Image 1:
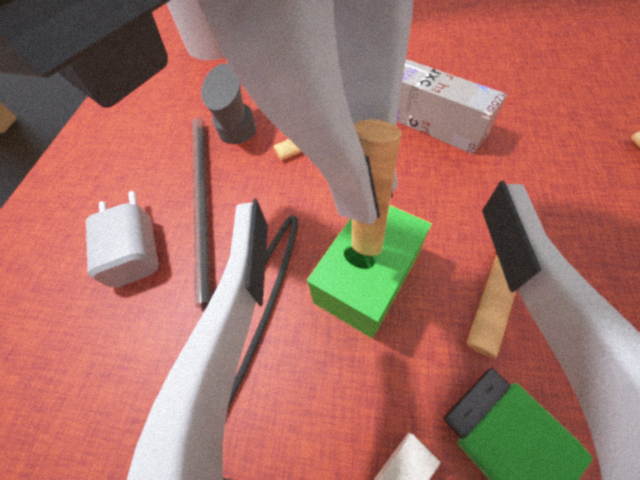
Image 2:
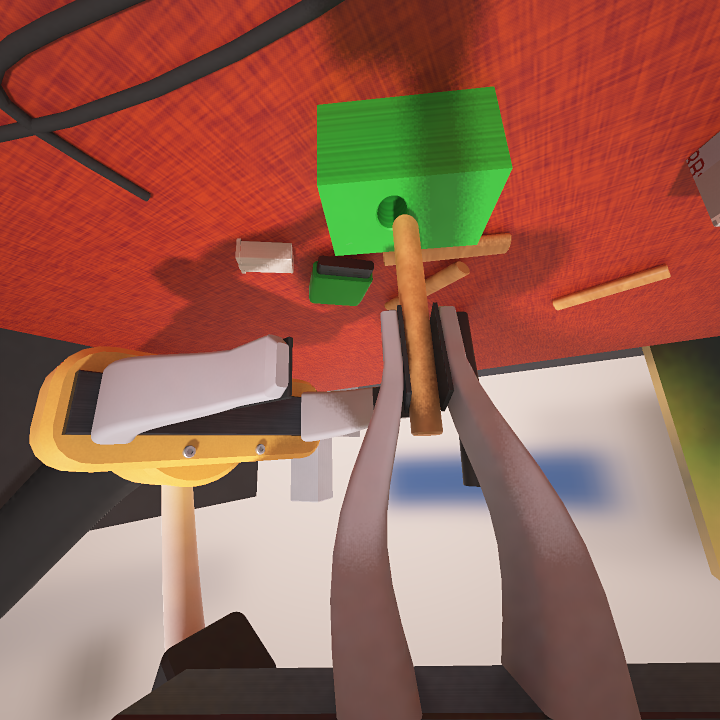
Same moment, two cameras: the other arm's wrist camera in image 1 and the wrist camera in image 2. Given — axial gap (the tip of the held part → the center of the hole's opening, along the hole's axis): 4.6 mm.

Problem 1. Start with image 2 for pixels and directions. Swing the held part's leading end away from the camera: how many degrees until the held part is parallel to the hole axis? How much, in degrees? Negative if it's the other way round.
-1

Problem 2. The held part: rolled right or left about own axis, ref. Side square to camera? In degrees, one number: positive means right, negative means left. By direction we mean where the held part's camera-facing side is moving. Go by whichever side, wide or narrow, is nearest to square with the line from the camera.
-5

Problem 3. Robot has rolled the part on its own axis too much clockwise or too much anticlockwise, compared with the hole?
anticlockwise

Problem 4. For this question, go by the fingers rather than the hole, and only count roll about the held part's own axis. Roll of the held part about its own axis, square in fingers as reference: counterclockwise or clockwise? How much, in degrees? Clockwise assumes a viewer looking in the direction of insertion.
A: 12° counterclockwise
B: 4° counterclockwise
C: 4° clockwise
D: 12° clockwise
A

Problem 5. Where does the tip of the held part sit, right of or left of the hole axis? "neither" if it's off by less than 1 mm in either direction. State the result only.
right

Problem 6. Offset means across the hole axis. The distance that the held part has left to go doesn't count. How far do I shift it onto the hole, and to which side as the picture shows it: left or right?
4 mm to the left

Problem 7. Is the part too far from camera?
Yes

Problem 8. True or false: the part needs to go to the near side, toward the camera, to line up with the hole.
True
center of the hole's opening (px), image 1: [359, 257]
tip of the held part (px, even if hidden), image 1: [366, 247]
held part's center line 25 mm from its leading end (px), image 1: [369, 216]
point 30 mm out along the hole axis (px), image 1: [361, 222]
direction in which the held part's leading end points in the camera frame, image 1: [0.09, 0.51, 0.86]
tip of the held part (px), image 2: [405, 227]
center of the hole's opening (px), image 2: [392, 214]
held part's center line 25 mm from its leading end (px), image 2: [412, 294]
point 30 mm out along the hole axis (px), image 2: [399, 294]
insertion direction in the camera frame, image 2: [-0.04, -0.96, 0.28]
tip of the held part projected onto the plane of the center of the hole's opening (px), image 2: [404, 216]
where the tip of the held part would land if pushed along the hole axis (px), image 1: [366, 251]

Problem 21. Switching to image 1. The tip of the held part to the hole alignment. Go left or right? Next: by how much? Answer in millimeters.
3 mm left

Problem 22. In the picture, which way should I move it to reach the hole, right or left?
left
